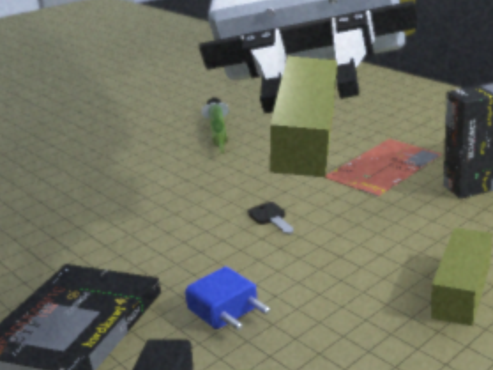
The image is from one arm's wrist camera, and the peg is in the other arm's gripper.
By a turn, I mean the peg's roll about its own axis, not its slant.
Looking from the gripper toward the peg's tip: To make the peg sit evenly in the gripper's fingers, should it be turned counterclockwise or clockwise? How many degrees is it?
Clockwise, 15°

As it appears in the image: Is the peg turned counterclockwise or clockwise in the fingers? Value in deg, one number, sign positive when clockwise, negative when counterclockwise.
15

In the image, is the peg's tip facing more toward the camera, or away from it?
Toward

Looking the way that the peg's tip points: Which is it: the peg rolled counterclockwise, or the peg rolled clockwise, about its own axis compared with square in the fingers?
Counterclockwise
